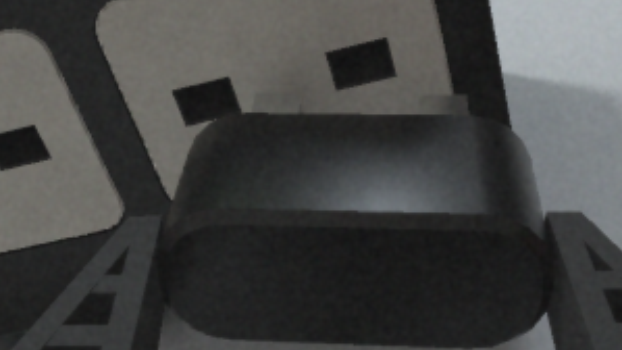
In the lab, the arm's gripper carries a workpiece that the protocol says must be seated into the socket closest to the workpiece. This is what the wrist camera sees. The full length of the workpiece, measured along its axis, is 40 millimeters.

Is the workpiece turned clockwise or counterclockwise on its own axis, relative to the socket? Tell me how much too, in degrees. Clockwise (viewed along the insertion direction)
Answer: clockwise, 14°
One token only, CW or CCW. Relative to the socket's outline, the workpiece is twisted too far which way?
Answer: CW
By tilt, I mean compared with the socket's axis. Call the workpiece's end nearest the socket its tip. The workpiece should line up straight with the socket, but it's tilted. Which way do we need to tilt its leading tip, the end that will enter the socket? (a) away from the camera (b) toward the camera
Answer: b
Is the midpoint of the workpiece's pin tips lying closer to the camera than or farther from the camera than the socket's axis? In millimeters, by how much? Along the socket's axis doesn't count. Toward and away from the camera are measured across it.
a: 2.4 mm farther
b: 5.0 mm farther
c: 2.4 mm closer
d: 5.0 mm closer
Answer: a
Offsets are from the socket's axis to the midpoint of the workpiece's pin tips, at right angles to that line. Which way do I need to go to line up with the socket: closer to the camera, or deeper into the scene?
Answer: Closer to the camera.
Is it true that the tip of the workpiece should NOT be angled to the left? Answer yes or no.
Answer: no
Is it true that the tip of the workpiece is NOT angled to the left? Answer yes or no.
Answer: yes
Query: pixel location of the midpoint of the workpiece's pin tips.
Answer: (359, 105)
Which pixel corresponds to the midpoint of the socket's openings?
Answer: (282, 83)
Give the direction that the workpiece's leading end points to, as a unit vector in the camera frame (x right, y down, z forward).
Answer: [0.11, -0.57, 0.81]
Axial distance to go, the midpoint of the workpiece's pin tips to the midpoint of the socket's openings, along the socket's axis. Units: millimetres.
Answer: 2.2 mm
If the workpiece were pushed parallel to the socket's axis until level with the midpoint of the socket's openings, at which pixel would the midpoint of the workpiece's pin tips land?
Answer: (359, 97)
